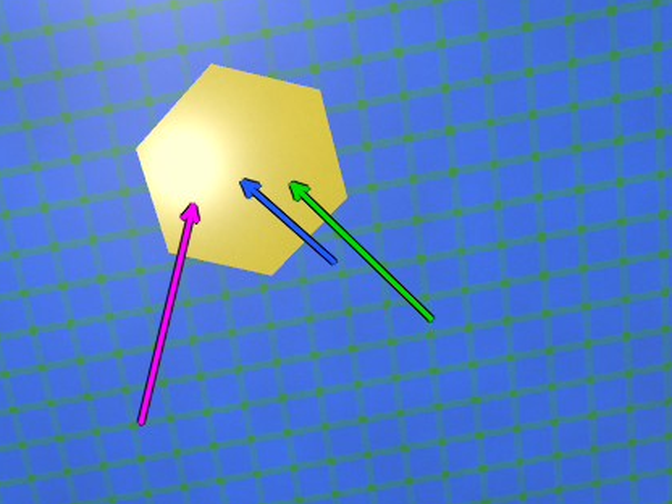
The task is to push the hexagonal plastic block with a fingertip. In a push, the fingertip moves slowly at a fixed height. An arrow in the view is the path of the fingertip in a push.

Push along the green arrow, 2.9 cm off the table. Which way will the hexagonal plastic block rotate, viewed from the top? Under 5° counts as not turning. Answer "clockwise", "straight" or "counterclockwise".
counterclockwise
